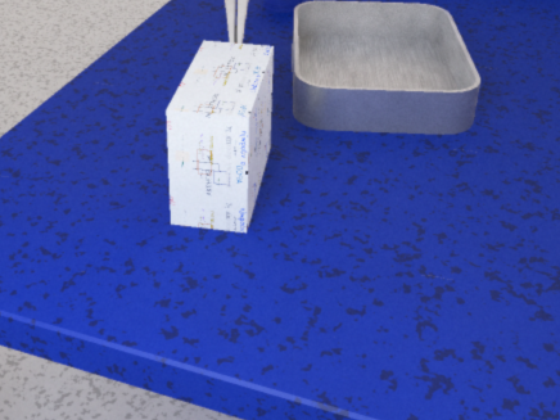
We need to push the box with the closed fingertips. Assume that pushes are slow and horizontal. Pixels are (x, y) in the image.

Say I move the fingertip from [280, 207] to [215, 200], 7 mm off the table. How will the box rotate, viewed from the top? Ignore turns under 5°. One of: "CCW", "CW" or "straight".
CW
